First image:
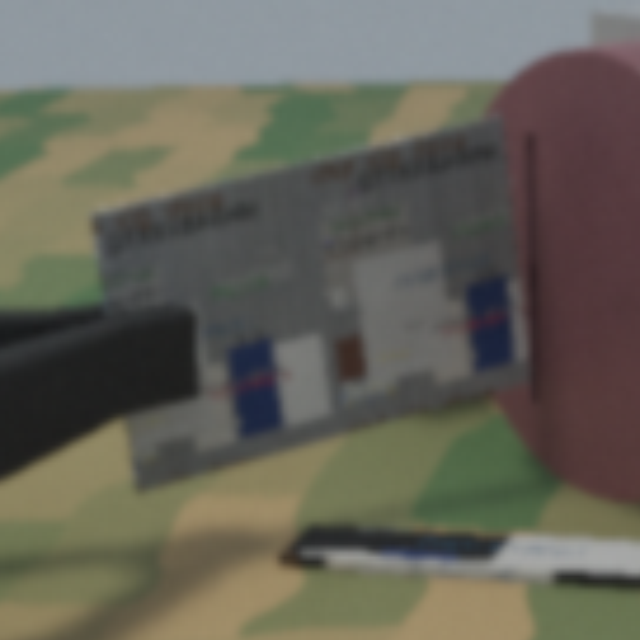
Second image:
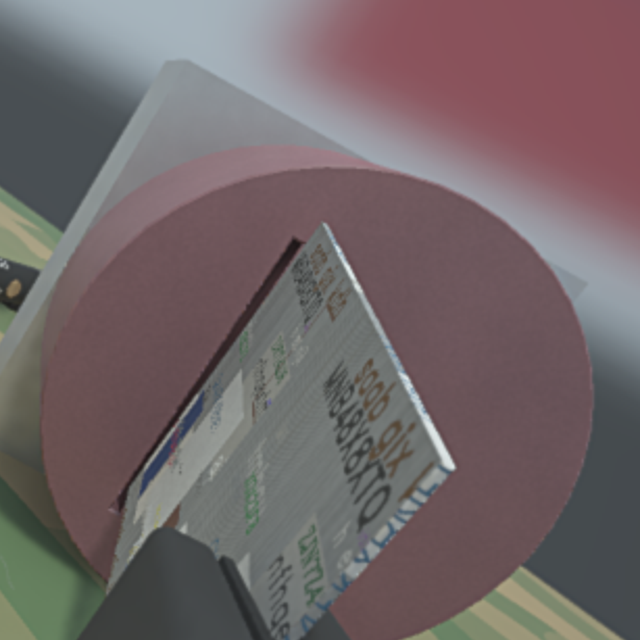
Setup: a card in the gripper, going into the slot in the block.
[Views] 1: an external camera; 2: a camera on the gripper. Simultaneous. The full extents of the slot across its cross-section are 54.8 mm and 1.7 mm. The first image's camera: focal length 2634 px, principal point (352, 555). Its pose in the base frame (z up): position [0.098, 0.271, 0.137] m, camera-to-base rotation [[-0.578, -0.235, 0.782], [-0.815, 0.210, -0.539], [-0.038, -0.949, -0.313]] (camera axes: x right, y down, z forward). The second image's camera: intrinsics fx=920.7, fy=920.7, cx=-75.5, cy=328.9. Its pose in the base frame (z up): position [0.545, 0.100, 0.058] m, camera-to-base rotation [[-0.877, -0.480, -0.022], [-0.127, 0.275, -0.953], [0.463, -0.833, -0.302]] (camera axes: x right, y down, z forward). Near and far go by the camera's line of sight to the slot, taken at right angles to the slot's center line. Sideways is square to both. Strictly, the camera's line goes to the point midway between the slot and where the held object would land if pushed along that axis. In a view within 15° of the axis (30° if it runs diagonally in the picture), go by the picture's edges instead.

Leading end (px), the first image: (516, 250)
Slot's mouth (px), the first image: (531, 272)
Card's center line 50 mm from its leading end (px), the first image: (288, 310)
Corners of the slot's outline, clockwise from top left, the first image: (526, 136), (531, 137), (536, 404), (530, 403)
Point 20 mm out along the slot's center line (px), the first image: (450, 288)
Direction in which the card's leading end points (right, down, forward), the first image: [0.88, -0.27, 0.38]
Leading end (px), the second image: (221, 365)
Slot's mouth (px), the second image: (202, 383)
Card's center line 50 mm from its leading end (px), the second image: (217, 509)
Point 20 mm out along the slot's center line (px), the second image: (224, 429)
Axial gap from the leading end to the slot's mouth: 3 mm
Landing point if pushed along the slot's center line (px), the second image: (217, 358)
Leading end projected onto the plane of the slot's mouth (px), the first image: (530, 247)
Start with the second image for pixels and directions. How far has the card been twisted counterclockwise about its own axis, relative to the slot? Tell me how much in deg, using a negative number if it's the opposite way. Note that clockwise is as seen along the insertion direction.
0
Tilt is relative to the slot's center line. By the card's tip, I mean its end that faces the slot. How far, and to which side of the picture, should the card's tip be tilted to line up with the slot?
10° to the left
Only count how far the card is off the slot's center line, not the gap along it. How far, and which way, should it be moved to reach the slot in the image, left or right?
4 mm left
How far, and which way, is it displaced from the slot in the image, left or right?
4 mm right
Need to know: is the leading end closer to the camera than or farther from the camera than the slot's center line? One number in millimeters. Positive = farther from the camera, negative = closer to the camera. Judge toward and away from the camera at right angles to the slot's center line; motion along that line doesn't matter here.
-3
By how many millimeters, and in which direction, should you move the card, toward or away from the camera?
3 mm away from the camera
